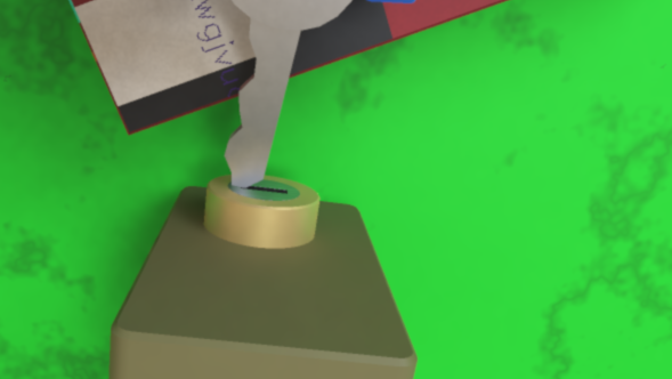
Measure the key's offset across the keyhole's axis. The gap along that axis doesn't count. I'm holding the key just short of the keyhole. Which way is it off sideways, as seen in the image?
Left.
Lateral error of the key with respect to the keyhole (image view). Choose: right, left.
Left
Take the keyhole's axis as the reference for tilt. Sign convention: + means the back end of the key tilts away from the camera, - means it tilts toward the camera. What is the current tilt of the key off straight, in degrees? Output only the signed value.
-19
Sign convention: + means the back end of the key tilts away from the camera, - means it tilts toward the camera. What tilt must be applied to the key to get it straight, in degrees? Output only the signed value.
+19
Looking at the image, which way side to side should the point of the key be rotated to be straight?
Right
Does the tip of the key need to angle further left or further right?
Further right
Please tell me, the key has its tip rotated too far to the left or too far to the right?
Too far to the left.
